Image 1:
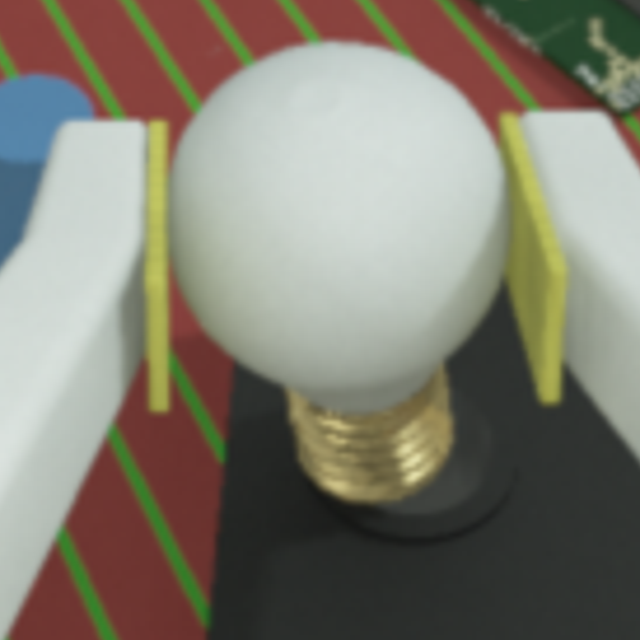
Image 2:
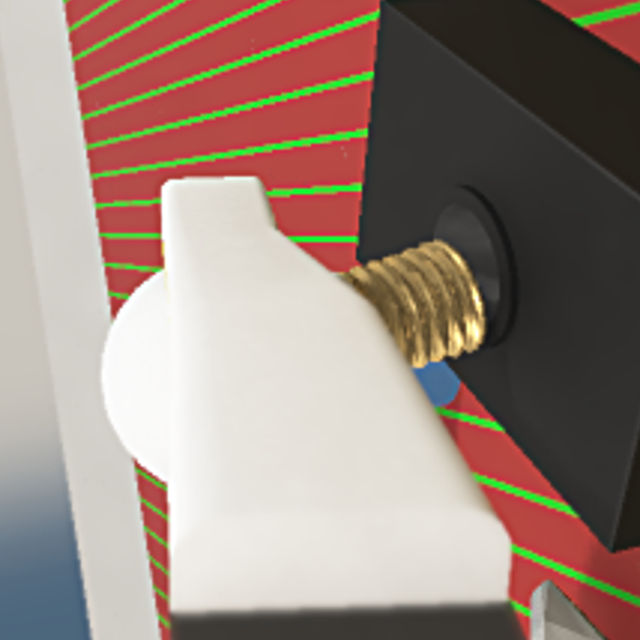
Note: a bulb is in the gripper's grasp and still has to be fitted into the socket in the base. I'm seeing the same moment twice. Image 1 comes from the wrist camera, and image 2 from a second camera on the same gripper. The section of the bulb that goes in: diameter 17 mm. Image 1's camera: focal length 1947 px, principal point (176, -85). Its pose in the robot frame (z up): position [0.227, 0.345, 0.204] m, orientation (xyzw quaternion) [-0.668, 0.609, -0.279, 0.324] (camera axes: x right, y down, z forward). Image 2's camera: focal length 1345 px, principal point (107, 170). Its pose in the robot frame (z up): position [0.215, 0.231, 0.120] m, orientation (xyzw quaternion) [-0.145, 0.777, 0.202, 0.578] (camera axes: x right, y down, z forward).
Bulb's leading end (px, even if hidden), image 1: (375, 439)
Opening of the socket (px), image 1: (408, 441)
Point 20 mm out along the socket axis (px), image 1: (419, 323)
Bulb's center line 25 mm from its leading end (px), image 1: (350, 294)
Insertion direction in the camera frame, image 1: [0.02, 0.77, 0.63]
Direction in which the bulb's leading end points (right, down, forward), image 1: [0.17, 0.75, 0.64]
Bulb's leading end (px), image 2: (457, 293)
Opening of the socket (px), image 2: (464, 267)
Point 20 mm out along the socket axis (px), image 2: (337, 290)
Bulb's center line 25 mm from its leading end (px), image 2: (300, 347)
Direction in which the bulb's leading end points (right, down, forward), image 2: [0.94, -0.28, 0.21]
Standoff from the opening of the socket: 0.13 cm
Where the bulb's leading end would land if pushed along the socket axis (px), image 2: (465, 292)
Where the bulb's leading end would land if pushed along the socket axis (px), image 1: (374, 446)
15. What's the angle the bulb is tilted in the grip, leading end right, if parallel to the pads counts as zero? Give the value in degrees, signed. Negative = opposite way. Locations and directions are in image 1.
+8.3
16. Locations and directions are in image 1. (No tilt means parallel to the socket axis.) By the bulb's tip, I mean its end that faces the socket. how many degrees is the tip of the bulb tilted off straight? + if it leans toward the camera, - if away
-2.3°
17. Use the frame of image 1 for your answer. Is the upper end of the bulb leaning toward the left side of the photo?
Yes
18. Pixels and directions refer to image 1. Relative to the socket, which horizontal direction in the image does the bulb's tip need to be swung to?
Left
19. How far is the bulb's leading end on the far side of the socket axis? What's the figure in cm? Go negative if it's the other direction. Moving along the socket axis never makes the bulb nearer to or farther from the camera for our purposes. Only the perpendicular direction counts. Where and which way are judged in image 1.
-0.11
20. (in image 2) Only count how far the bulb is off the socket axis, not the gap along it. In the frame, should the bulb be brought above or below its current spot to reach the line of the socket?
Above
